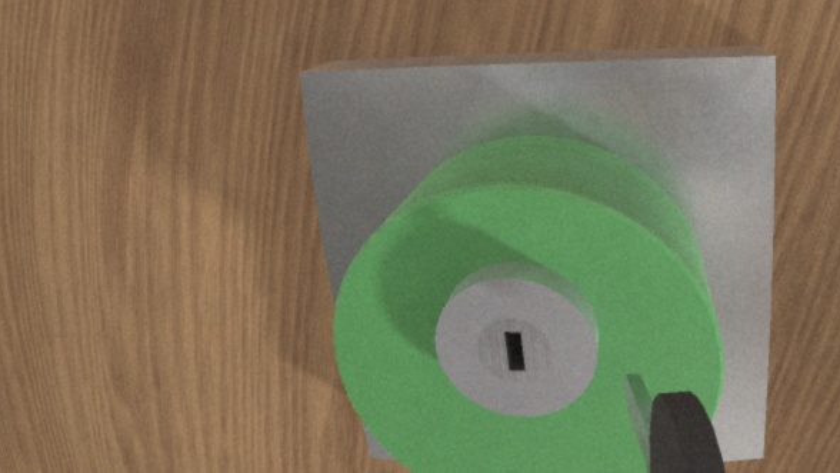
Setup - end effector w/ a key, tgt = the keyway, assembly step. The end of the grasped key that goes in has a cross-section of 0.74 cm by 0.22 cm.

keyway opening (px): (514, 351)
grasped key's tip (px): (631, 390)
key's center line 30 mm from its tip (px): (659, 463)
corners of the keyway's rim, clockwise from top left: (504, 331), (520, 331), (525, 370), (509, 370)
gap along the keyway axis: 1.14 cm
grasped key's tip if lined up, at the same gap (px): (505, 386)
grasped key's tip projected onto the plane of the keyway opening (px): (630, 354)
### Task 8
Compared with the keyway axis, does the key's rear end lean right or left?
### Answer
right
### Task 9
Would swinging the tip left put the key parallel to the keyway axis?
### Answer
no
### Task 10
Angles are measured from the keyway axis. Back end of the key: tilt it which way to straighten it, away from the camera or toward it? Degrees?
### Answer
Away from the camera, 17°
